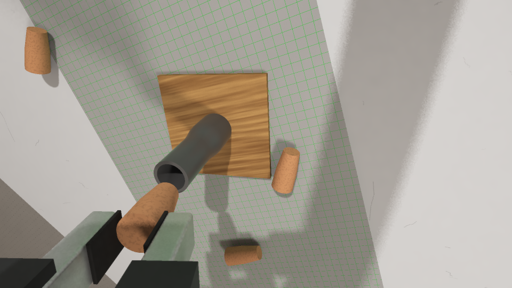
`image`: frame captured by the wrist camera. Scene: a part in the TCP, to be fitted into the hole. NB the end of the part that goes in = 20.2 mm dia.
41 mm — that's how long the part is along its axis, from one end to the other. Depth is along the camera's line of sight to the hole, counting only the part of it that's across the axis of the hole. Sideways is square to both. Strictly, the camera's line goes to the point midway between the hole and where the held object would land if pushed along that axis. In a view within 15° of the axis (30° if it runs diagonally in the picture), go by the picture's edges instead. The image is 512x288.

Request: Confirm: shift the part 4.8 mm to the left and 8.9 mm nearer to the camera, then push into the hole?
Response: Not yet. That move goes the wrong way. Tilt the part's tail end 3° to the left and 15° further from the camera, pivoting on its tip. Shift the part 4.8 mm to the left and 8.9 mm further from the camera. Then slide it straight in.
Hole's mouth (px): [170, 177]
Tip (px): [166, 193]
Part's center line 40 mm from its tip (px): [139, 232]
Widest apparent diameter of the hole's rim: 31 px
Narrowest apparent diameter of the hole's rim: 23 px
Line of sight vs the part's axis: 32°
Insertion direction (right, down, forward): [0.24, -0.43, 0.87]
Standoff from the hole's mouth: 22.4 mm
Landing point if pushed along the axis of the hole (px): [182, 174]
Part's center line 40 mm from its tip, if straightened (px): [124, 241]
